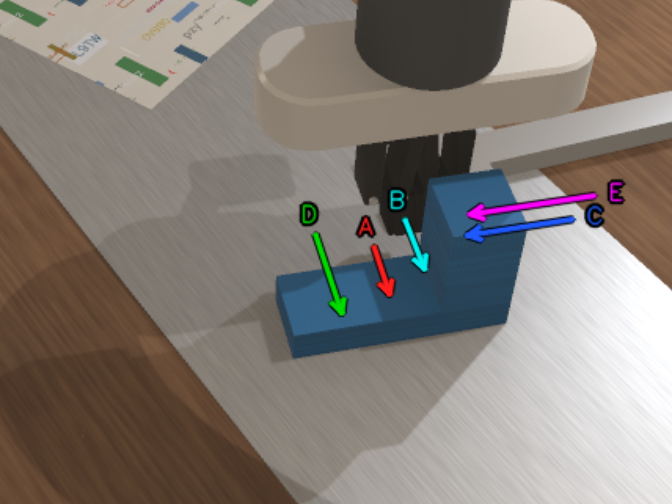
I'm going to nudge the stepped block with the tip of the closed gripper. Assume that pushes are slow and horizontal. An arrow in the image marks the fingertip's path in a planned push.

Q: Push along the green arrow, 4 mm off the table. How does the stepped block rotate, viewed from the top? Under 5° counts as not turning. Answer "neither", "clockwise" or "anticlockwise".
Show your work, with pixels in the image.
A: The push goes from (315, 234) to (341, 313).
In the image, it goes mostly down.
The center of mass is at (430, 271). Projected to the push's height, it's at (425, 300).
The push's line passes left of the center of mass.
Pushing down, left of the center of mass, turns it counterclockwise.
Answer: anticlockwise
